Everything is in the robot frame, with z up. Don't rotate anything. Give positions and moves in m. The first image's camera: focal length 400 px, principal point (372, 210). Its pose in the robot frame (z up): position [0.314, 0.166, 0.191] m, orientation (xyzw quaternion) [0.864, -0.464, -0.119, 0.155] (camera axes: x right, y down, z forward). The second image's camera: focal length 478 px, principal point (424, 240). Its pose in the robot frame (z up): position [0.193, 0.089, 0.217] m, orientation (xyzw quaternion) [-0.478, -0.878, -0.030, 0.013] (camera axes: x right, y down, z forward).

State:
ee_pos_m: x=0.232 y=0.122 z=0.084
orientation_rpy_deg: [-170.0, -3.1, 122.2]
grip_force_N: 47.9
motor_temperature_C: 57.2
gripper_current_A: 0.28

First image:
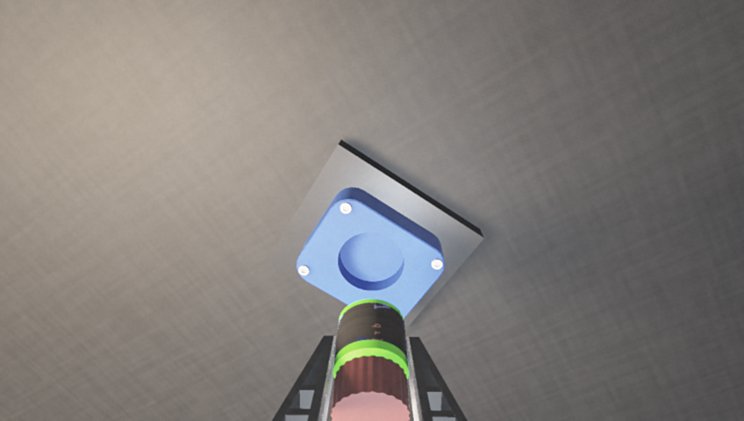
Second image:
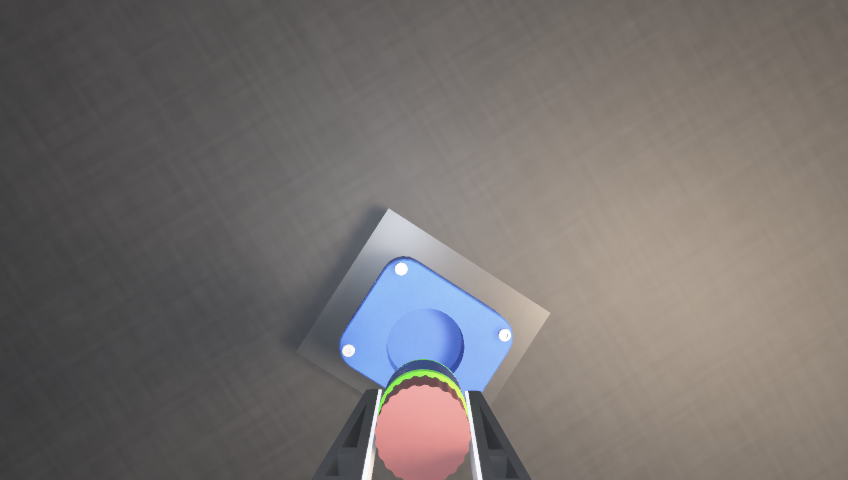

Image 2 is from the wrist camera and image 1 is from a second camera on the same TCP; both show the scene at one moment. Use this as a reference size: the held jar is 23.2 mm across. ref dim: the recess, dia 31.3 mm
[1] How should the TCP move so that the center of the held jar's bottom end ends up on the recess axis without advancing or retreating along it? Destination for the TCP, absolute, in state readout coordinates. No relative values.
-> x=0.228 y=0.123 z=0.084
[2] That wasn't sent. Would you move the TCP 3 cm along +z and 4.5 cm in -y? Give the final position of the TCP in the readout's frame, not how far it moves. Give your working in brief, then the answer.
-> Now at x=0.232 y=0.122 z=0.084
Move by x=0.000 y=-0.045 z=0.030
x: 0.232 + 0.000 = 0.232
y: 0.122 - 0.045 = 0.077
z: 0.084 + 0.030 = 0.114
=> x=0.232 y=0.077 z=0.114
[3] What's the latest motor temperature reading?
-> 57.2 C
